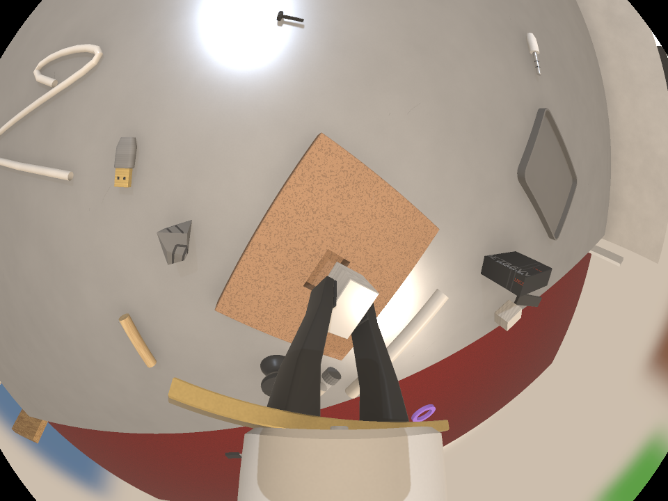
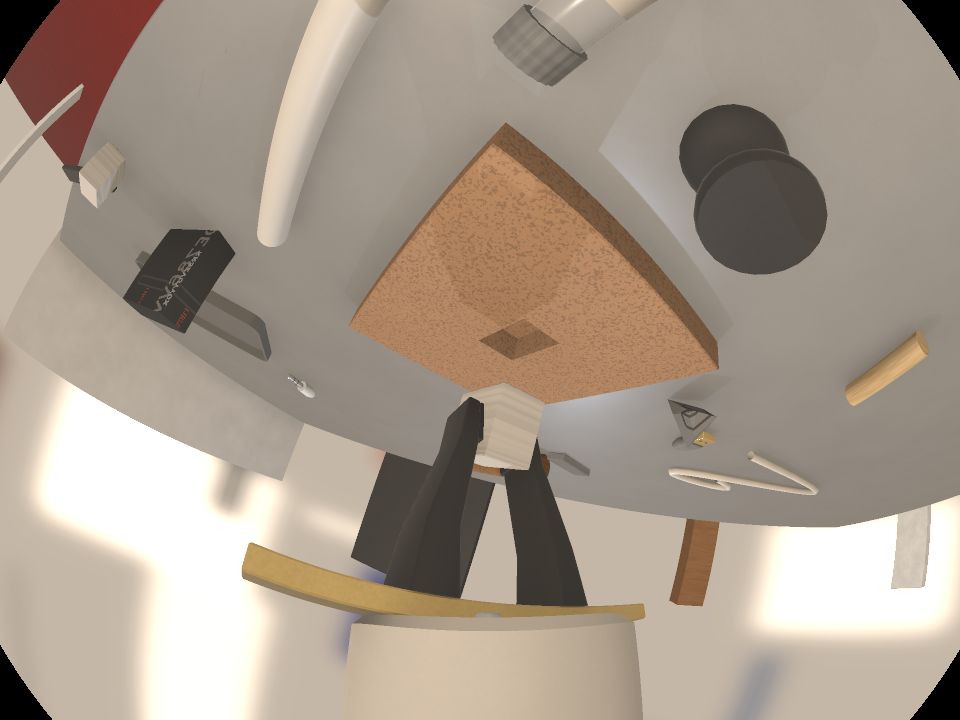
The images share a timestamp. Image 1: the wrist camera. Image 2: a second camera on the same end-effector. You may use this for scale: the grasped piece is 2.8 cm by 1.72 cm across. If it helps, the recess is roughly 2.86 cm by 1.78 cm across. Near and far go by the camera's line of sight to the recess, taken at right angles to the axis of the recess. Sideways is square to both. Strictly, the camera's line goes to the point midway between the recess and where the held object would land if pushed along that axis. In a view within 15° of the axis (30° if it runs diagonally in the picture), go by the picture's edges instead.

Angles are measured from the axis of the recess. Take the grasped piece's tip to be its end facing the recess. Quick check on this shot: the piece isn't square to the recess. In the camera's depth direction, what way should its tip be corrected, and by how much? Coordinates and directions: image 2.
Away from the camera, 2°

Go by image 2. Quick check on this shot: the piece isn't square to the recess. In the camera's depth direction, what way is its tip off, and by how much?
Toward the camera, 2°

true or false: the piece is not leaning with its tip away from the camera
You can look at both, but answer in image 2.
true
